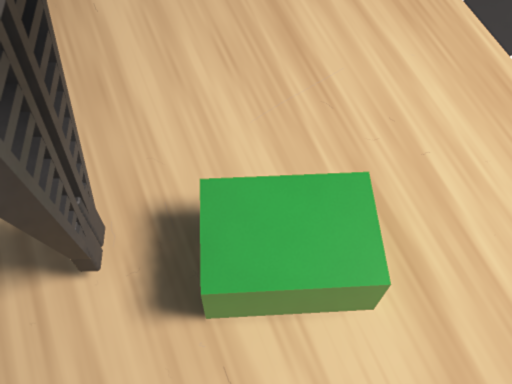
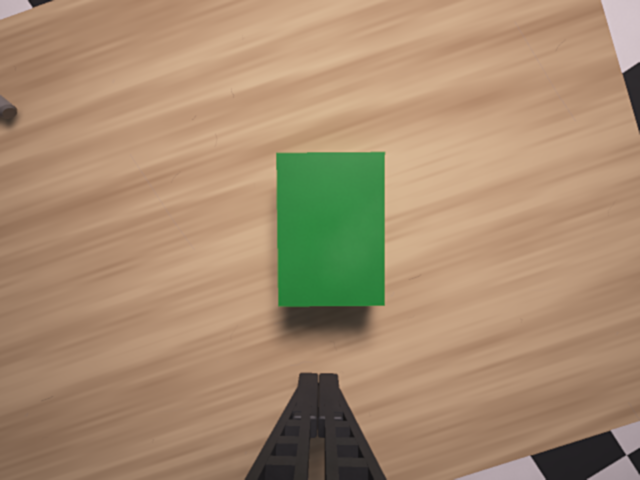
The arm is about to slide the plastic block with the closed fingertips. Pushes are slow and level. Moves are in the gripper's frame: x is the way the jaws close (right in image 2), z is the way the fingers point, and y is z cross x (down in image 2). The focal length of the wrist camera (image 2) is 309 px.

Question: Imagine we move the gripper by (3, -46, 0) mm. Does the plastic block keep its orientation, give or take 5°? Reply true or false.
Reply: true
